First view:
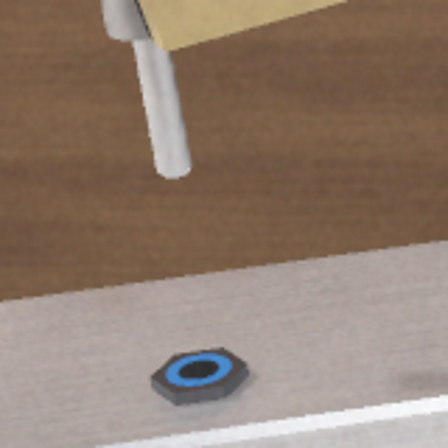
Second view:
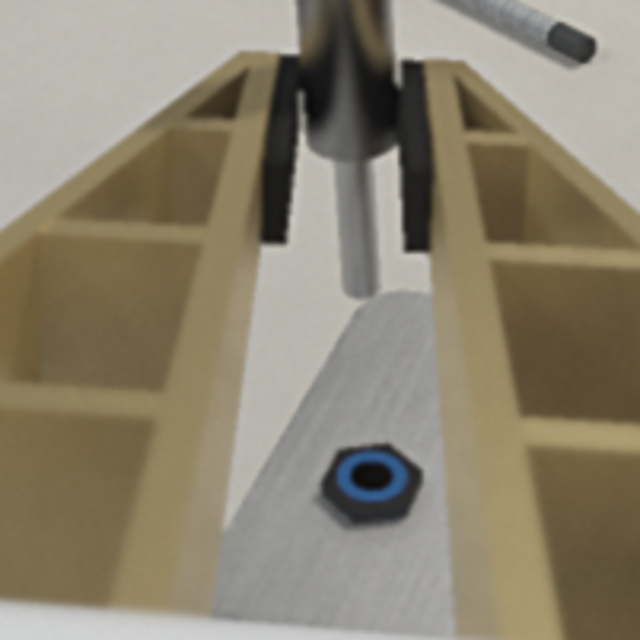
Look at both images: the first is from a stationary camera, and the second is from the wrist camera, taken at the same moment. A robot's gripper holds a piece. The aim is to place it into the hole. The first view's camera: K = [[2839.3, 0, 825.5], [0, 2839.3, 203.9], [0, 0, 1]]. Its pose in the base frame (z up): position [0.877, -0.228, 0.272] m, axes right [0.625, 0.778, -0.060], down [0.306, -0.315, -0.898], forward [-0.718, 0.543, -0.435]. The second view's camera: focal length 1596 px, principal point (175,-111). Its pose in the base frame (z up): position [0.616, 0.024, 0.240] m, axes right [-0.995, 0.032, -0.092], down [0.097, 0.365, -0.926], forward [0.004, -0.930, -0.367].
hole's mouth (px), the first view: (198,370)
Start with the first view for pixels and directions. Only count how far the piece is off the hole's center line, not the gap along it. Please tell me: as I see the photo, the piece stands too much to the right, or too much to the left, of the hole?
Too much to the right
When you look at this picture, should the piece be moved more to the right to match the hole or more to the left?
left
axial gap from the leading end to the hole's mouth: 0.0249 m
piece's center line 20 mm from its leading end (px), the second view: (351,119)
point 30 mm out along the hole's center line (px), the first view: (156,134)
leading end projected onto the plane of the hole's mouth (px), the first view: (209,366)
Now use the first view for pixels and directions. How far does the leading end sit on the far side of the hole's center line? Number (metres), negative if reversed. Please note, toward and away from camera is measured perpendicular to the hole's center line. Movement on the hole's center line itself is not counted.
0.0005
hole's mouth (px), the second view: (371,476)
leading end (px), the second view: (361,292)
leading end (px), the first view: (175,172)
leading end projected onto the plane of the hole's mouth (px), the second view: (373,485)
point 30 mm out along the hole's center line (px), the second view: (357,241)
